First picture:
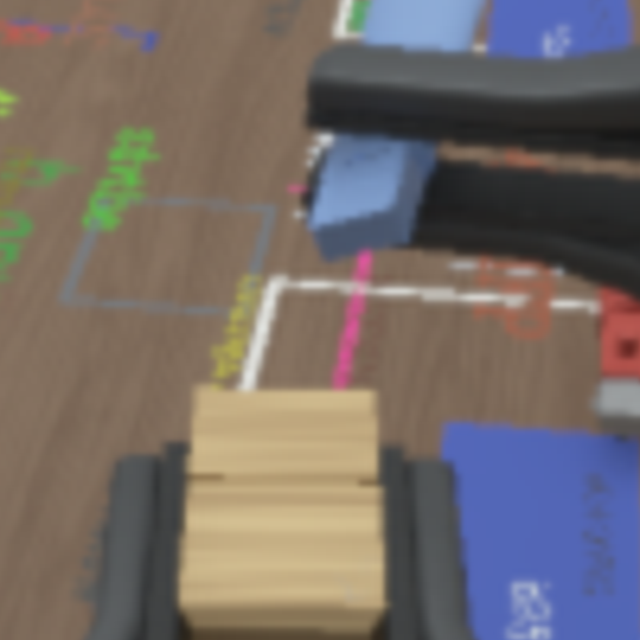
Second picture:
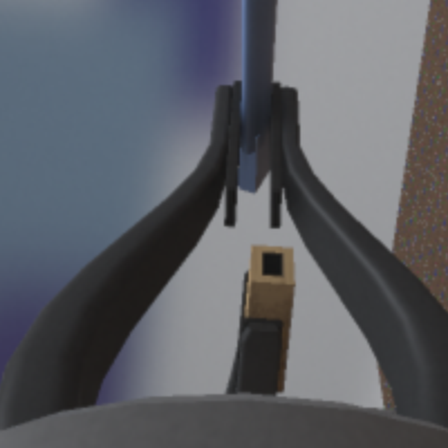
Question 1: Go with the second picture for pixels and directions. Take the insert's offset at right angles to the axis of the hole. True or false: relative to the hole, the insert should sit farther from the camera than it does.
True

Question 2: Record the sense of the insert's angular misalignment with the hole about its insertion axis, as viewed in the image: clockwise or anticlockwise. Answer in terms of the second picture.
clockwise

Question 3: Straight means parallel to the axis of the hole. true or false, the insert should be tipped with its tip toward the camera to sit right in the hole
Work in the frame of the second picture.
true

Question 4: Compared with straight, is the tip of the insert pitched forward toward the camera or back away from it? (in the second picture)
The tip is pitched back away from the camera.

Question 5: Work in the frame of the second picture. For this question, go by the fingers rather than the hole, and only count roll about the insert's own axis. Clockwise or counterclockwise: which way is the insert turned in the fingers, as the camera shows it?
clockwise

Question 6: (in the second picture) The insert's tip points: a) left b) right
b

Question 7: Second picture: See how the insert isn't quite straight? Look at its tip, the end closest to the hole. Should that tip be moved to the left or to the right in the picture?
Left

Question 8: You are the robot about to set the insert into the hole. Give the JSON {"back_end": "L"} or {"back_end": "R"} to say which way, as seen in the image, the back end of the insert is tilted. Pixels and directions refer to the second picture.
{"back_end": "L"}

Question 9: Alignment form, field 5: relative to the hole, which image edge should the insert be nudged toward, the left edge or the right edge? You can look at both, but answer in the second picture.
Right edge

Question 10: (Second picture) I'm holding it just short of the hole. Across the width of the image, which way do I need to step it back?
To the right.

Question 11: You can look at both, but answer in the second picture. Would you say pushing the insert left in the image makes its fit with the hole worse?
Yes
